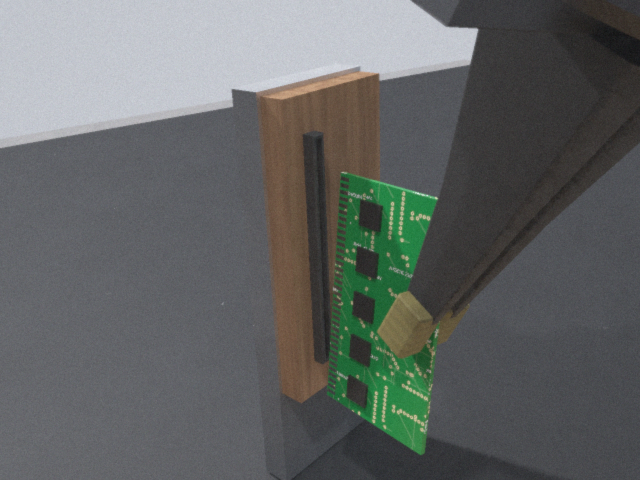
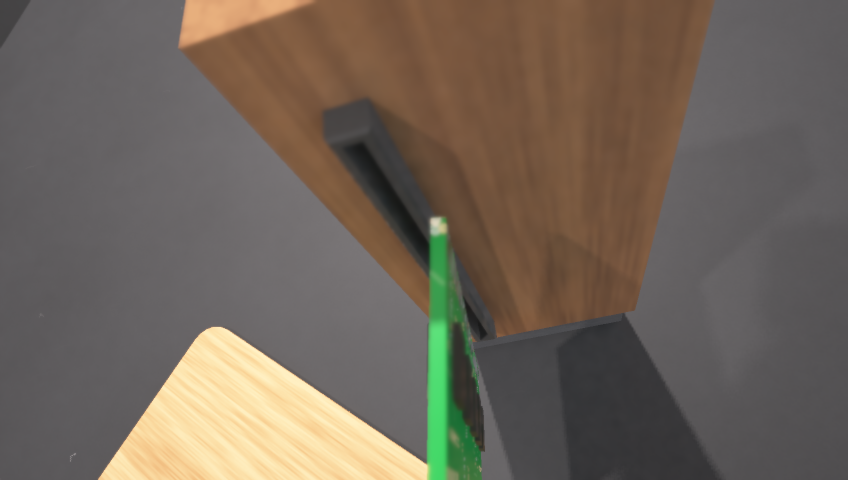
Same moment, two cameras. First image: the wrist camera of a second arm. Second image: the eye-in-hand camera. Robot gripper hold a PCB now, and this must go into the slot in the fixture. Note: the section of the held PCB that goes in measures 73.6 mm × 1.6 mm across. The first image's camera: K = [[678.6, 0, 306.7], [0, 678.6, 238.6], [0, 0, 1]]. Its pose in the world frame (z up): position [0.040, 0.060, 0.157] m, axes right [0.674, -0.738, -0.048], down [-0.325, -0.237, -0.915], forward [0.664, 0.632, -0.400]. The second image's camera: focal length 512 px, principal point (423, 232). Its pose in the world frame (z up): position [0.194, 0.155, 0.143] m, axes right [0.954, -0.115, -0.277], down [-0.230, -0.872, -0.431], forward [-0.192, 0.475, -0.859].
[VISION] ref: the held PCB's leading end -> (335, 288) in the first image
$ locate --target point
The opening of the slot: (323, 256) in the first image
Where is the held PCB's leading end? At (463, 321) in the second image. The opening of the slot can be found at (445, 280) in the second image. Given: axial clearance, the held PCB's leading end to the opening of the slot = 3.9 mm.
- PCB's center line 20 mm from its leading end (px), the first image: (381, 310)
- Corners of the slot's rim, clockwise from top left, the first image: (316, 142), (321, 140), (330, 354), (325, 357)
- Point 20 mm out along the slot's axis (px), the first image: (376, 274)
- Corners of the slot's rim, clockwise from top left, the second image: (345, 152), (366, 146), (490, 337), (480, 339)
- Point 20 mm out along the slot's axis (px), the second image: (464, 411)
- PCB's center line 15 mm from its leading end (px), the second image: (465, 413)
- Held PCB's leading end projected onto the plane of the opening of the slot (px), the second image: (460, 300)
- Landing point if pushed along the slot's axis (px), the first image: (325, 285)

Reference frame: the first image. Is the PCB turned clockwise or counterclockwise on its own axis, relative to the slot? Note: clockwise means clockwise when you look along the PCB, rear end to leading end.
Clockwise

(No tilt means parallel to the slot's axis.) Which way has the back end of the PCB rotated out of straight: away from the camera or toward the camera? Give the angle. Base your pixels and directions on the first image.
Toward the camera, 7°

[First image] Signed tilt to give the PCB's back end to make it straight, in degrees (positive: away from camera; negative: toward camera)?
+7°

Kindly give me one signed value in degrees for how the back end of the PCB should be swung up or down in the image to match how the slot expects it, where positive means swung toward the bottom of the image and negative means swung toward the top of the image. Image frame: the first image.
-3°

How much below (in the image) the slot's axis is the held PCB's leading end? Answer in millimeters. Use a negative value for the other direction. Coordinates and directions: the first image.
8.2

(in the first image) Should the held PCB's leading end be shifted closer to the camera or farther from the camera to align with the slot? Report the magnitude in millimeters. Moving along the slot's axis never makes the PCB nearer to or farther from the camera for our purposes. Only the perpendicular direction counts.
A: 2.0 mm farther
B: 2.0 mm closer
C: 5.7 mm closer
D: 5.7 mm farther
C
